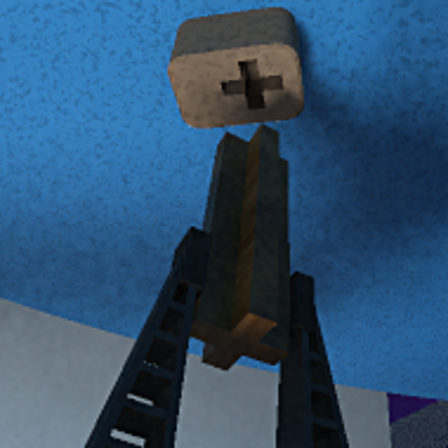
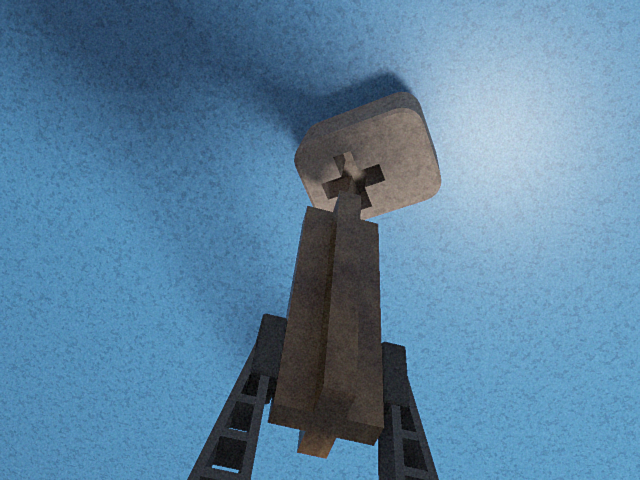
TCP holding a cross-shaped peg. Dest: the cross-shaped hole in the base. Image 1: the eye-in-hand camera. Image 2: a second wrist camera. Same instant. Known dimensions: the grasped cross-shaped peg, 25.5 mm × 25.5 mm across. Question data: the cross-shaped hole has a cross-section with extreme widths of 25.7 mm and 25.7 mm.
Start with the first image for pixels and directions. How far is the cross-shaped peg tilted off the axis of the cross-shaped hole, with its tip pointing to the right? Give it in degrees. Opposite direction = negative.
1.4
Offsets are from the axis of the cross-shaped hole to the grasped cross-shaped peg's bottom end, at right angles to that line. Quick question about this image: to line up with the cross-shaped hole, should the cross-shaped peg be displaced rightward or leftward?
It should be displaced leftward.
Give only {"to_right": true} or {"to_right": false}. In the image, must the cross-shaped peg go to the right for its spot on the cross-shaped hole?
{"to_right": false}
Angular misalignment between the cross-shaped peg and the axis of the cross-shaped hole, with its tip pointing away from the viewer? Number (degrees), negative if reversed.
9.7
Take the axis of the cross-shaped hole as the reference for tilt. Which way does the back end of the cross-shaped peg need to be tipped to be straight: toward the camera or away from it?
The back end needs to be tipped away from the camera.
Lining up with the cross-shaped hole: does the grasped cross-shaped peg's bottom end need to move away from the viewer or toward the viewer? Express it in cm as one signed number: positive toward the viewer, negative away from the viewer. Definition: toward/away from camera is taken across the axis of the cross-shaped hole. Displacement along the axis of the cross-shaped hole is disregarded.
0.0
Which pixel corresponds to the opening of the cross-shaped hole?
x=252, y=85
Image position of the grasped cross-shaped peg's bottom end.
x=253, y=153
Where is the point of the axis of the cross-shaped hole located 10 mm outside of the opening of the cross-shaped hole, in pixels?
x=251, y=100
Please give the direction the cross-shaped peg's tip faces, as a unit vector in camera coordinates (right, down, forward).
[0.07, -0.58, 0.81]
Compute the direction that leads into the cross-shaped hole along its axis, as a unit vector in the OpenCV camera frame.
[0.05, -0.71, 0.70]
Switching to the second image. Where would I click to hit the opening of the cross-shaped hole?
x=353, y=182
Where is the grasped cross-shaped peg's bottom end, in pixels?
x=340, y=223
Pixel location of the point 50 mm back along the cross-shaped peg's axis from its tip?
x=332, y=325
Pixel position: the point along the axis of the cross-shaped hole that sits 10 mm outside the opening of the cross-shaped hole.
x=351, y=190
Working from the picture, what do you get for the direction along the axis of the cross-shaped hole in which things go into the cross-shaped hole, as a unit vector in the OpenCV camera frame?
[0.13, -0.44, 0.89]
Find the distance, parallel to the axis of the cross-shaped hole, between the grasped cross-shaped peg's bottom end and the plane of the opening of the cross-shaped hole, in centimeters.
4.1 cm
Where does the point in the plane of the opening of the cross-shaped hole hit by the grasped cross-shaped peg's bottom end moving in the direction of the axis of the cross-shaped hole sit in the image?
x=349, y=182
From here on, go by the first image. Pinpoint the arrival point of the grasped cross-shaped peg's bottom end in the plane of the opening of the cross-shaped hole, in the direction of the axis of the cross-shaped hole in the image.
x=255, y=85
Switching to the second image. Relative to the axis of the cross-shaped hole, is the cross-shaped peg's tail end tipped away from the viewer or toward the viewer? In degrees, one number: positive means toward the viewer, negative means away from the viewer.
-8.5
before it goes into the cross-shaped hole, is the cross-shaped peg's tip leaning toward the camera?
yes
